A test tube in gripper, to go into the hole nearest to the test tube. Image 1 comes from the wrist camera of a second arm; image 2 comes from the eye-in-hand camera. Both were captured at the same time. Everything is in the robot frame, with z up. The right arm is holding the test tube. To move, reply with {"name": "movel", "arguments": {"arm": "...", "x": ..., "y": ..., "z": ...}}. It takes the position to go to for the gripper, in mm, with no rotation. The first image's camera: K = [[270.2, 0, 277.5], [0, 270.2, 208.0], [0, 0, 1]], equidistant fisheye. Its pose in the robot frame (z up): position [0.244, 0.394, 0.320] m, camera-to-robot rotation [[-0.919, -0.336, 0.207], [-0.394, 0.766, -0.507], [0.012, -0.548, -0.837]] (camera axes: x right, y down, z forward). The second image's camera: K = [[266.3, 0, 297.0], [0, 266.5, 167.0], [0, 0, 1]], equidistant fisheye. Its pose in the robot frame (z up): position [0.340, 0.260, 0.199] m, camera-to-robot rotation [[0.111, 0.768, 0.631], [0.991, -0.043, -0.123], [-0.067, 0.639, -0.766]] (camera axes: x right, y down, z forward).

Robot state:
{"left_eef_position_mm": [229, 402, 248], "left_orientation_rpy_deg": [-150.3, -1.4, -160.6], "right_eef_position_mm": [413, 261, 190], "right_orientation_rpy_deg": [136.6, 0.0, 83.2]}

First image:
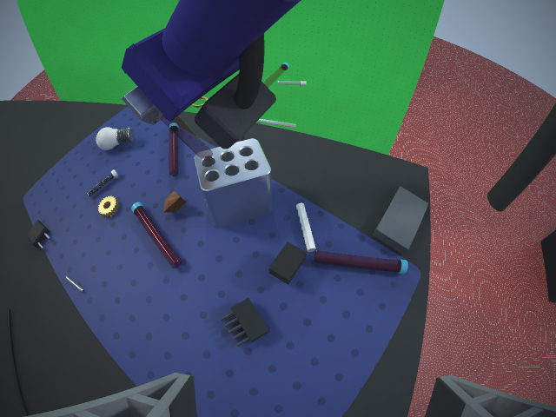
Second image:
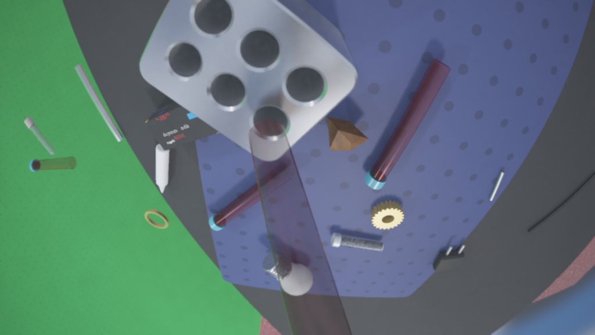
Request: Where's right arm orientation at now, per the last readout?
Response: [136.6, 0.0, 83.2]
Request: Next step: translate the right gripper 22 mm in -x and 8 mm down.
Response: {"name": "movel", "arguments": {"arm": "right", "x": 391, "y": 261, "z": 182}}
